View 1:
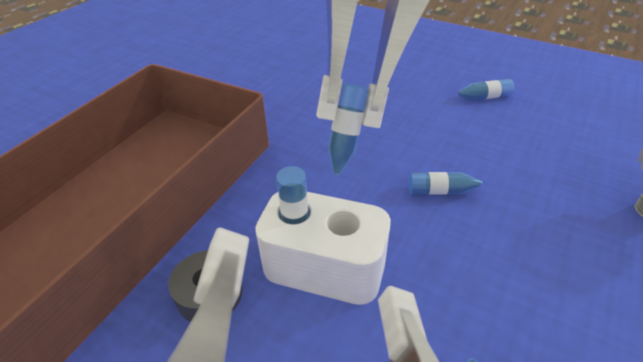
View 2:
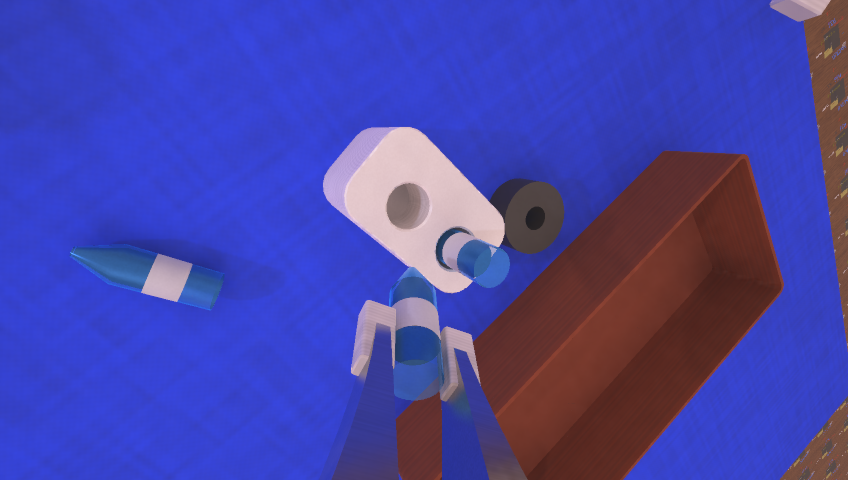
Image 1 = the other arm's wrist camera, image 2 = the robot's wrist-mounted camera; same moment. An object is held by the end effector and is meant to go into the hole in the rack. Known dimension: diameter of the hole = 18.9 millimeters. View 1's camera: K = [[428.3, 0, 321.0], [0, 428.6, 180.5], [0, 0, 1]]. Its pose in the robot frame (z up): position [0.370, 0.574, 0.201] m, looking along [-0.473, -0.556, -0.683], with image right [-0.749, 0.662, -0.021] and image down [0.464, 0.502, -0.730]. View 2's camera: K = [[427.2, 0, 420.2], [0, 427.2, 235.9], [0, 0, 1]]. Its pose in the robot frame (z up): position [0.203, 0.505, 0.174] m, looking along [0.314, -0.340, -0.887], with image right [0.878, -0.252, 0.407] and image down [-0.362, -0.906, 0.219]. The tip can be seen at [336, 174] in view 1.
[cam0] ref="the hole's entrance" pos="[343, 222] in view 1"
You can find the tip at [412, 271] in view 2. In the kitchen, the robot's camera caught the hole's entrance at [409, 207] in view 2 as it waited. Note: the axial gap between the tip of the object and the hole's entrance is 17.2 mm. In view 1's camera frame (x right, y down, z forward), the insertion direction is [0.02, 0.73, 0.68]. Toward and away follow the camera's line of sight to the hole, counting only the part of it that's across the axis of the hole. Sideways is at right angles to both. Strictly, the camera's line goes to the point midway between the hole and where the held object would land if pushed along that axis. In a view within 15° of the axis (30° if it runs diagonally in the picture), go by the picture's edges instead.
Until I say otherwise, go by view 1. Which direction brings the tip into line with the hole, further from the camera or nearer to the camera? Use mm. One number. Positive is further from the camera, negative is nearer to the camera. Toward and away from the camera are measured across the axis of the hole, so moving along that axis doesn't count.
-21

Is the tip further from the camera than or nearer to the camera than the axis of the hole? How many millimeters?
Further, 21 mm

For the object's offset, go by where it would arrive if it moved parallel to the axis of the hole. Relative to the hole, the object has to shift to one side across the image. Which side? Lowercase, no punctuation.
right

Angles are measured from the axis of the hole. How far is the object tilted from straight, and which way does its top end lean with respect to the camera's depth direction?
25 degrees, top end away from the camera

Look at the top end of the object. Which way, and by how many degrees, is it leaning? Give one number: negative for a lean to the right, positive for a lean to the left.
-11°

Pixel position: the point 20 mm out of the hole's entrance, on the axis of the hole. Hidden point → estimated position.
[343, 197]

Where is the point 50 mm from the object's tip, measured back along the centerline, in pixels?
[354, 87]

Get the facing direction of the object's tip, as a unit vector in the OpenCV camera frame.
[-0.18, 0.93, 0.31]

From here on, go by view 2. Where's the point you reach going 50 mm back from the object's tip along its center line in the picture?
[414, 378]

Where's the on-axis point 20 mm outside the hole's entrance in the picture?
[430, 215]

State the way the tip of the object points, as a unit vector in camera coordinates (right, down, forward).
[-0.03, -0.51, 0.86]

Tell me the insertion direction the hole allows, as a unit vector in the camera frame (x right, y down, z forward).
[-0.41, -0.22, 0.89]

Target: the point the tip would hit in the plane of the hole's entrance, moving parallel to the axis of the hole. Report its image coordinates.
[395, 258]

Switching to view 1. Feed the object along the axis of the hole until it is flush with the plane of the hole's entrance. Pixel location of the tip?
[336, 195]

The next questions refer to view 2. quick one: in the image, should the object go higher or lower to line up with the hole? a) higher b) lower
a

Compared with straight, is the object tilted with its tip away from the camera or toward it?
It's tilted with its tip away from the camera.
